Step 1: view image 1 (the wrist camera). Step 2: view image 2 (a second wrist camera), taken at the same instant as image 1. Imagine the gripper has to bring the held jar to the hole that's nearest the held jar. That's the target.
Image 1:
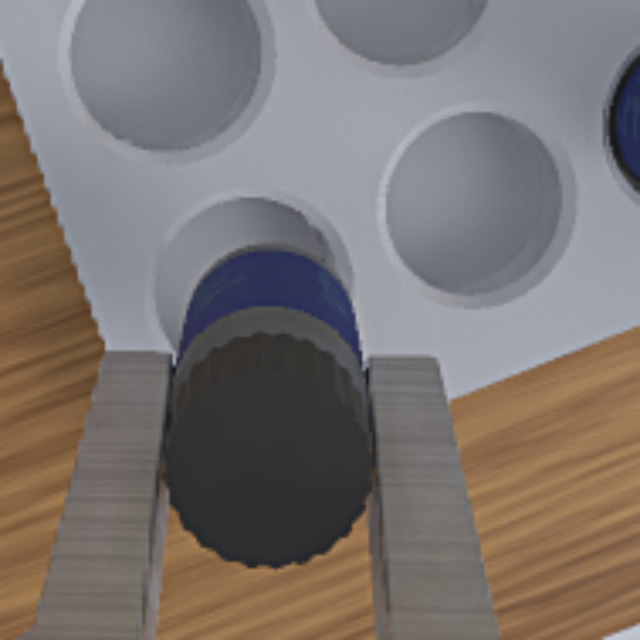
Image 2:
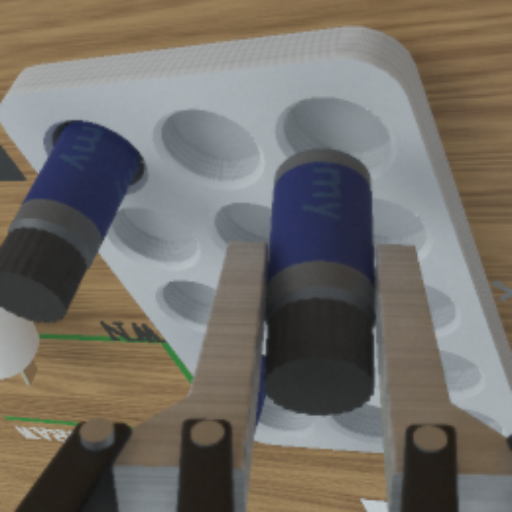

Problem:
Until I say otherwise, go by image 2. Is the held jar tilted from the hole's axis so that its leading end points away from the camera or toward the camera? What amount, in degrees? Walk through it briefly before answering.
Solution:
If it were straight, the held jar would be seen about 51° from end-on
It's seen about 47° from end-on
Its tail end leans 51 - 47 = 4° toward the camera, so its leading end points away from the camera
Final answer: away, 4°

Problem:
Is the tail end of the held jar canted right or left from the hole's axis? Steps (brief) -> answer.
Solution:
Leading end at (322, 176)
30 mm back along its center line: (320, 293)
If it were straight, that would be at (286, 294)
The difference has a component of 32.4 px right
At about 5.38 px/mm, that's 32.4 / 5.38 = 6.0 mm
Its tail end leans asin(6.0 / 30) = 12° that way, so its leading end points left
Final answer: right

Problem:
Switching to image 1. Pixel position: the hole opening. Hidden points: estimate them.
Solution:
(250, 293)

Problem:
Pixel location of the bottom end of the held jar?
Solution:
(270, 321)

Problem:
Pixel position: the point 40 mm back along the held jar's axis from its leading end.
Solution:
(268, 434)

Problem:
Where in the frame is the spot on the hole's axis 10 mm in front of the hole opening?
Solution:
(266, 310)

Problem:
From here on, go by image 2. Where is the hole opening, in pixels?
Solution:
(335, 142)

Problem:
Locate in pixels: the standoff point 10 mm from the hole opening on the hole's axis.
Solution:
(324, 176)

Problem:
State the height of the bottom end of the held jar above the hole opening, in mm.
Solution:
10.8 mm

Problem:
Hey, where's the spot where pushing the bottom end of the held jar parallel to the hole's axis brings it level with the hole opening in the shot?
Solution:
(334, 138)

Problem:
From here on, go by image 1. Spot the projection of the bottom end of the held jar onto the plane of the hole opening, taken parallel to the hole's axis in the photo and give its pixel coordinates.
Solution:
(252, 302)

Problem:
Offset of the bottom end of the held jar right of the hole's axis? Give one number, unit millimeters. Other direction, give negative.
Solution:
+0.3
